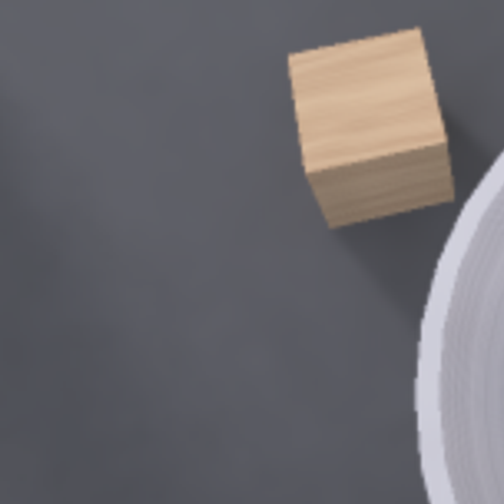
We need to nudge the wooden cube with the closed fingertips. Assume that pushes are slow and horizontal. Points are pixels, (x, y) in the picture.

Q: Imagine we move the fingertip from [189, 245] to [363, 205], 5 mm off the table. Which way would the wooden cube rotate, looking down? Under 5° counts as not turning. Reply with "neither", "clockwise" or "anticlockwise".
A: anticlockwise
